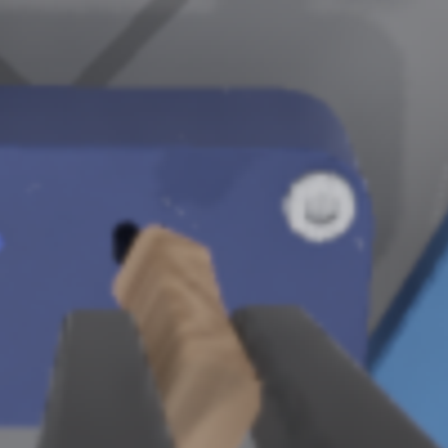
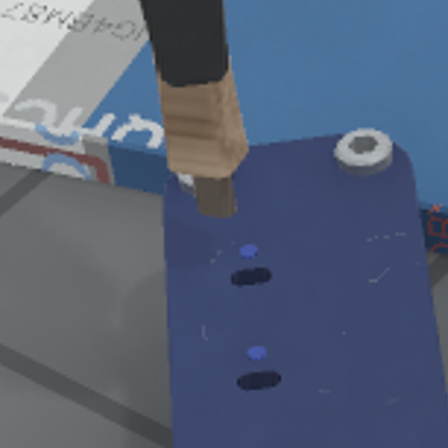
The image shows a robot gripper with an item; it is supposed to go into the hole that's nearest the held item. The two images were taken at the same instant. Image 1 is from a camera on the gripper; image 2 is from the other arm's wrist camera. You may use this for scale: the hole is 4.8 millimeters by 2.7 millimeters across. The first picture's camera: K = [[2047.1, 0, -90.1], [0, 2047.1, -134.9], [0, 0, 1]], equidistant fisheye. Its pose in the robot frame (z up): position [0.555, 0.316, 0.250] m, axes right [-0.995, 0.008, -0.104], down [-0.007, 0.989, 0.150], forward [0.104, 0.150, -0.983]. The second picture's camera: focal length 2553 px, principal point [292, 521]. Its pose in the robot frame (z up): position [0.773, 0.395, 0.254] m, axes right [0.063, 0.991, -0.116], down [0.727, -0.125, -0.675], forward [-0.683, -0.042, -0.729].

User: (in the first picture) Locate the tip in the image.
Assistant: [153, 247]
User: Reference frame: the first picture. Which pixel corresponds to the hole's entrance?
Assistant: [126, 244]
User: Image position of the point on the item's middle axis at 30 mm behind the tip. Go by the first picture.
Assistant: [194, 372]
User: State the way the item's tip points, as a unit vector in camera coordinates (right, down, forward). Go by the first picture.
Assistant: [0.00, -0.15, 0.99]
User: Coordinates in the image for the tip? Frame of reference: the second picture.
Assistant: [217, 210]
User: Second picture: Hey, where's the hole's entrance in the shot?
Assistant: [251, 276]
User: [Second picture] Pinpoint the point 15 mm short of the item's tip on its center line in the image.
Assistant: [198, 96]
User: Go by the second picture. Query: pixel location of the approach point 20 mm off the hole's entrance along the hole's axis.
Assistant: [227, 139]
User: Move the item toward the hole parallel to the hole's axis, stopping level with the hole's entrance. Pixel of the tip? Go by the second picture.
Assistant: [227, 265]
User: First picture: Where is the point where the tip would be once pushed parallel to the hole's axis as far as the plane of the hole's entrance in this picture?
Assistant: [152, 218]
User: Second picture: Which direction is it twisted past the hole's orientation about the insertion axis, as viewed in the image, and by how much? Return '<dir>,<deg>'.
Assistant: clockwise,25
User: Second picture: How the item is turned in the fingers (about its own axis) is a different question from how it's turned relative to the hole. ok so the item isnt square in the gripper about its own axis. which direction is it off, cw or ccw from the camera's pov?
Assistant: cw
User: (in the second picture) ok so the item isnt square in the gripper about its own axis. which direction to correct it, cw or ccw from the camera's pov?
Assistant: ccw
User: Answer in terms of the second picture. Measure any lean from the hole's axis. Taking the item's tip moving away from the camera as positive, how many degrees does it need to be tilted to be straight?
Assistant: 6°
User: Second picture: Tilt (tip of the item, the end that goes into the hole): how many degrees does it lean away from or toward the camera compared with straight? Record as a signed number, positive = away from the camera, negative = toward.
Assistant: -6°
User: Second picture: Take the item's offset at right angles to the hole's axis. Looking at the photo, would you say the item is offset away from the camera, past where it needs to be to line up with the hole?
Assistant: Yes
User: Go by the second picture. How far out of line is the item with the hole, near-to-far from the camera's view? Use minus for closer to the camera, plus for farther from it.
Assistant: +2.6 mm
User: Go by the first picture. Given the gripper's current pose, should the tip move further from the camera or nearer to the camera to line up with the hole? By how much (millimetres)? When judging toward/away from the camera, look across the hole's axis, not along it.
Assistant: further, 2.5 mm
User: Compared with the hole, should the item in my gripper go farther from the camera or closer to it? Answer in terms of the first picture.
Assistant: It should go farther from the camera.
